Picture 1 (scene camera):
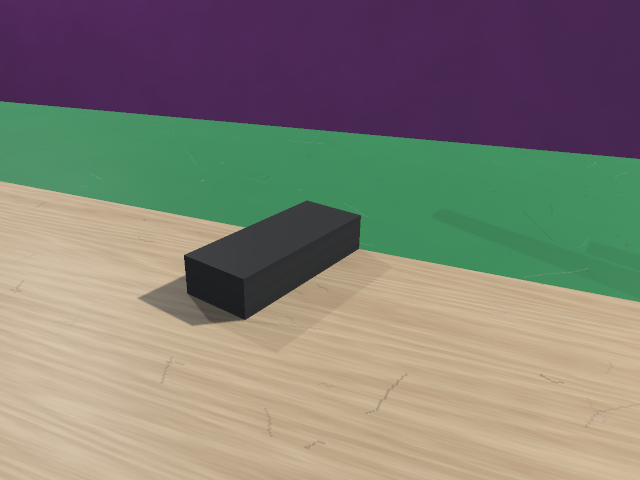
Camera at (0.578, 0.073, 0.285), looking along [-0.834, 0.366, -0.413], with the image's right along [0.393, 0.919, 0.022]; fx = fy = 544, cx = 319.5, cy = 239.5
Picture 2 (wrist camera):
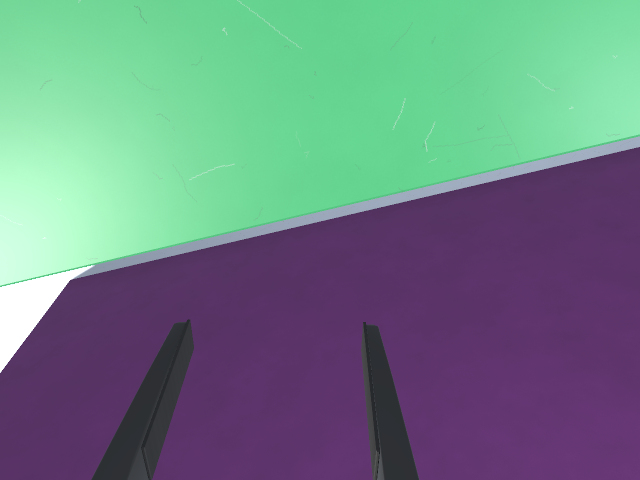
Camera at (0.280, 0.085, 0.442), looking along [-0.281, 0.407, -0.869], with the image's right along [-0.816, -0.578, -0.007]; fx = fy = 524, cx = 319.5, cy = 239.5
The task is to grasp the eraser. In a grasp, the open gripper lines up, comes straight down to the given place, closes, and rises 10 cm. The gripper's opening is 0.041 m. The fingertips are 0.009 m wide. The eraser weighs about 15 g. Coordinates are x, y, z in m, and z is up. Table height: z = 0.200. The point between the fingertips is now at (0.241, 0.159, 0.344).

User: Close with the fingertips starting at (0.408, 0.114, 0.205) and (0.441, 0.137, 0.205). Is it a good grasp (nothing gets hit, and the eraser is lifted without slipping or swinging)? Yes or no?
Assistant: Yes
